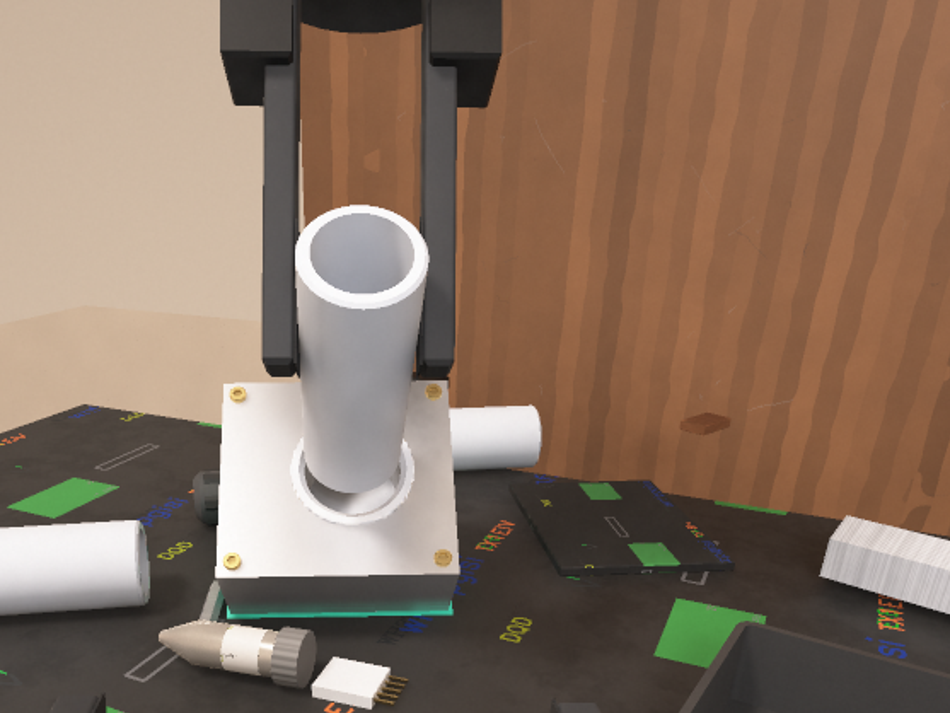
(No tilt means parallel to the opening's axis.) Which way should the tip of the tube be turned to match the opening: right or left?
Right
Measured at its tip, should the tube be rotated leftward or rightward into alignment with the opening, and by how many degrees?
Rightward, 2°
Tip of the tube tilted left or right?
Left
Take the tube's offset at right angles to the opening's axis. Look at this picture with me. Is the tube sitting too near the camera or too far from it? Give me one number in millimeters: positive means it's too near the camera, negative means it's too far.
-1.3 mm
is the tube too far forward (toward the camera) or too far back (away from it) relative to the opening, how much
too far back, 1.3 mm
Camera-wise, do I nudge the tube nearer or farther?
nearer
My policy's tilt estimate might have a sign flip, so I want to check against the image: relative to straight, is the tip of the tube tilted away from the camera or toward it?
The tip is tilted toward the camera.
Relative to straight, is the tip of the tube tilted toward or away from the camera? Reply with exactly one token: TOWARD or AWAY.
TOWARD
